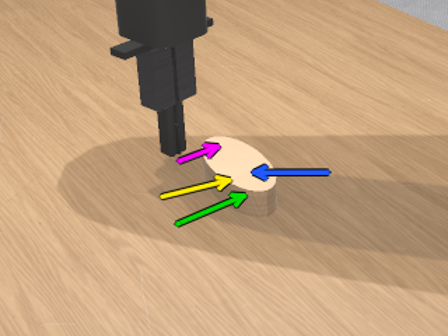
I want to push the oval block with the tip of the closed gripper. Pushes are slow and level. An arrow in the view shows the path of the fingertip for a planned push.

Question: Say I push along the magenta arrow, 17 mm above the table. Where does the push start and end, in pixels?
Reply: From [179, 161] to [217, 146]

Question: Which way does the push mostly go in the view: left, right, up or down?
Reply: right

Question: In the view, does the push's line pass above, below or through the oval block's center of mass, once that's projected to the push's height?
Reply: Above it

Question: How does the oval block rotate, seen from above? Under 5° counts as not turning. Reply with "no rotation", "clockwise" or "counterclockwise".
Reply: clockwise
